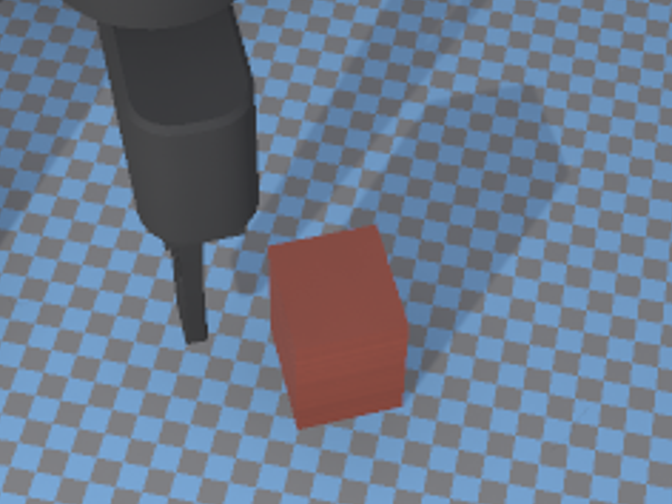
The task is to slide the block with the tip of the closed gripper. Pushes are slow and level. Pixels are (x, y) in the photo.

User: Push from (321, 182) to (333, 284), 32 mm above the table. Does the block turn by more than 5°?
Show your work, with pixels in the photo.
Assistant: In the photo, it goes mostly down.
The center of mass is at (336, 327). Projected to the push's height, it's at (336, 312).
The push's line passes through the center of mass.
Pushing down, through the center of mass, slides it with almost no turn.
Answer: No
